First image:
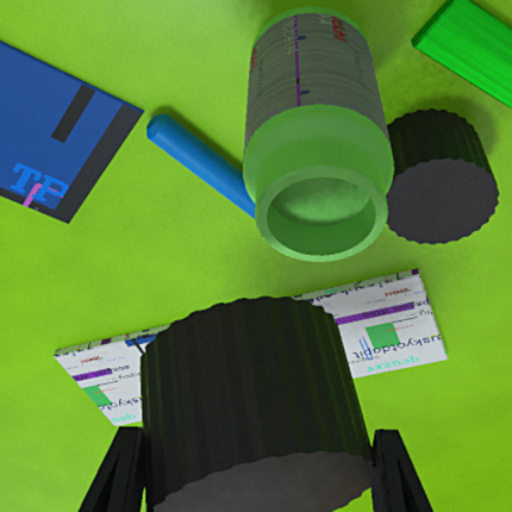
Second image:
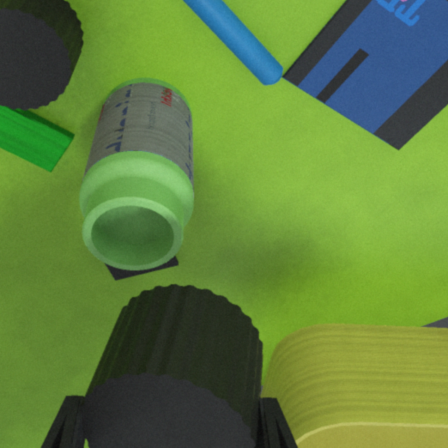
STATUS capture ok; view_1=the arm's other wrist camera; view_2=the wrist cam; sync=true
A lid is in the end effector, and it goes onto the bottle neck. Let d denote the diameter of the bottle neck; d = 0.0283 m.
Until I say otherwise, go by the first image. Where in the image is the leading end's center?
(241, 351)
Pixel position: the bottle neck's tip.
(321, 218)
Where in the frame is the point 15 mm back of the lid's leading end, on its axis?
(256, 442)
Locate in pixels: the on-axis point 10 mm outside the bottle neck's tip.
(323, 254)
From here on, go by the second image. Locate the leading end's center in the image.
(188, 343)
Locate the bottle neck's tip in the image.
(132, 236)
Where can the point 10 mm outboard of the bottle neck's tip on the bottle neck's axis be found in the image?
(129, 264)
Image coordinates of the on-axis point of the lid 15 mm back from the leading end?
(174, 400)
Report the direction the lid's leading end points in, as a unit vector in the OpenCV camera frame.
[0.18, -0.42, 0.89]
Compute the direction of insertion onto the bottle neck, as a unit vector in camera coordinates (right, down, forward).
[-0.01, -0.56, 0.83]
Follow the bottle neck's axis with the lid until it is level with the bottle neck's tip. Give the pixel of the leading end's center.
(187, 240)
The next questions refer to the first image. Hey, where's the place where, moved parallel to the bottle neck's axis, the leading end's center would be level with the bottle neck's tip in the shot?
(248, 213)
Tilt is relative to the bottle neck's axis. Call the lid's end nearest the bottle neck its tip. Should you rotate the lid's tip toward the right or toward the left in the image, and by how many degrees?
Toward the right, 11°
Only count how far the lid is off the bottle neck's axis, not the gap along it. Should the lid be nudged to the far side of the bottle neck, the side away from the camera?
Yes
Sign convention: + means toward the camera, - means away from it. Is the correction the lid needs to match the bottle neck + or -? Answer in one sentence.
The correction is -.
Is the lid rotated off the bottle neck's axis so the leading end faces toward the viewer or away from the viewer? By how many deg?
toward, 9°
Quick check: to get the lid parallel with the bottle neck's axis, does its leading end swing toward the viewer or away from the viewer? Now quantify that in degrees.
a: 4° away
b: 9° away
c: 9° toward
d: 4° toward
b
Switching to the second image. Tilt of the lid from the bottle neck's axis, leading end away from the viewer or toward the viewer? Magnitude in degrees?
away, 8°
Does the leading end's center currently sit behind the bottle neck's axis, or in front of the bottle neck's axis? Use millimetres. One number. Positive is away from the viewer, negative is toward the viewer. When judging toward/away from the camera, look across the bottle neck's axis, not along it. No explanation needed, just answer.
0.2
